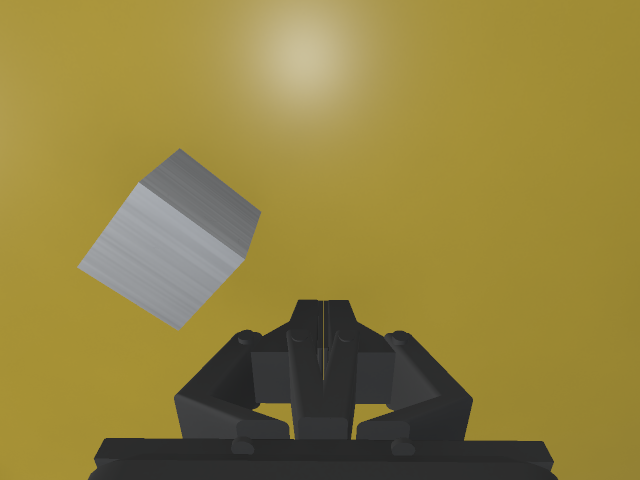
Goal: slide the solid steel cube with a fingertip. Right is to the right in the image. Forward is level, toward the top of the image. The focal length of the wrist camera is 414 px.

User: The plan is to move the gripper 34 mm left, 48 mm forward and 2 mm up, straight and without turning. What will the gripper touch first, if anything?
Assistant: The solid steel cube
